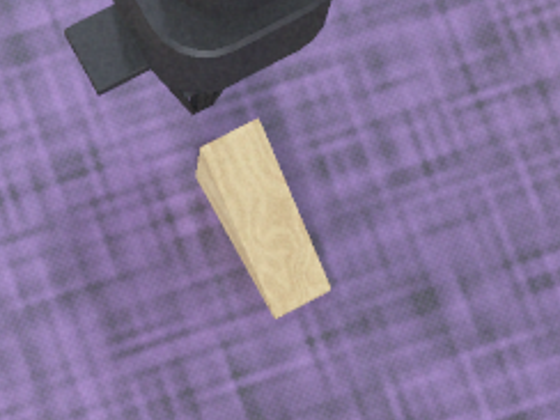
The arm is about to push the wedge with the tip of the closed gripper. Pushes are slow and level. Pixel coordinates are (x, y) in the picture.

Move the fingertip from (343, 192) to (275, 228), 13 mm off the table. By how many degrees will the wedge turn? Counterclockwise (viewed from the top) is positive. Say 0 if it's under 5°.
-27
